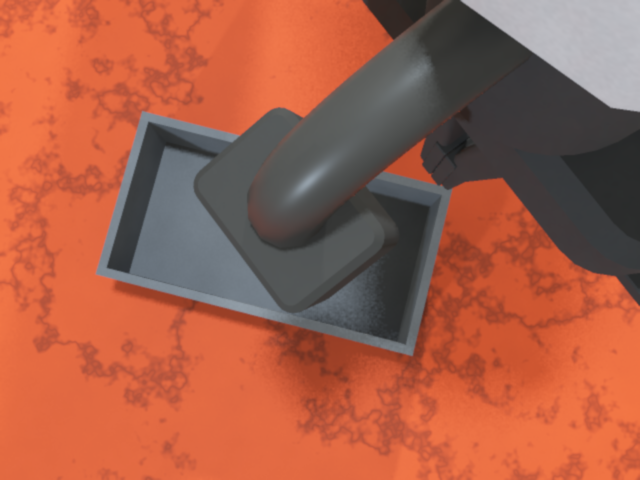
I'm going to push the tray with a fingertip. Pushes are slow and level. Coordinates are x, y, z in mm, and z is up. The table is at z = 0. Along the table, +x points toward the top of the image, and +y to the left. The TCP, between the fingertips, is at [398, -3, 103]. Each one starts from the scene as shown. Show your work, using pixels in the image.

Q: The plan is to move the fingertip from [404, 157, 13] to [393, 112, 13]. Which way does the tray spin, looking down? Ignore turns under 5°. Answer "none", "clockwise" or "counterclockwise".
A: Center of mass: [278, 237]
Path: [91, 189] to [181, 212]
The line of the push goes through the center of mass.
That leaves almost no lever to turn it.
Answer: none

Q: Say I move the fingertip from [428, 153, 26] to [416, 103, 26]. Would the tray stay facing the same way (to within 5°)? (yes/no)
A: Center of mass: [278, 237]
Path: [93, 135] to [197, 161]
Looking along the push, its line passes 25 mm left of the center of mass.
Pushing on the left turns it clockwise.
Answer: no
